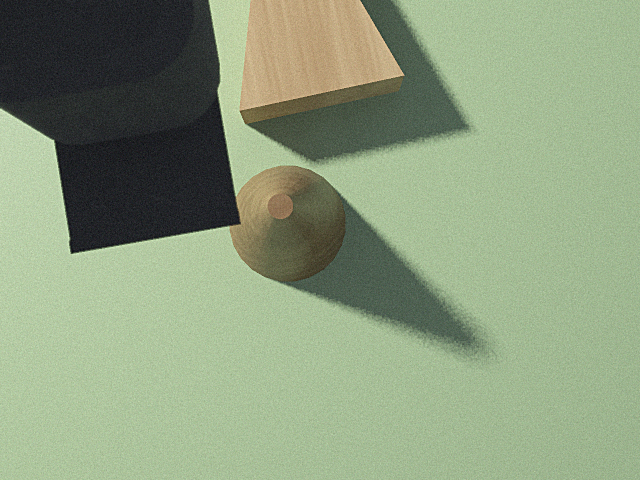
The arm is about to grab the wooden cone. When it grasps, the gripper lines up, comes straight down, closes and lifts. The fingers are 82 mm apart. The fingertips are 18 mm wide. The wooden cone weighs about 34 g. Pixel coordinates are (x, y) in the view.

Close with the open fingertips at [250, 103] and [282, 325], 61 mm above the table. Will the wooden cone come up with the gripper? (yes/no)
yes
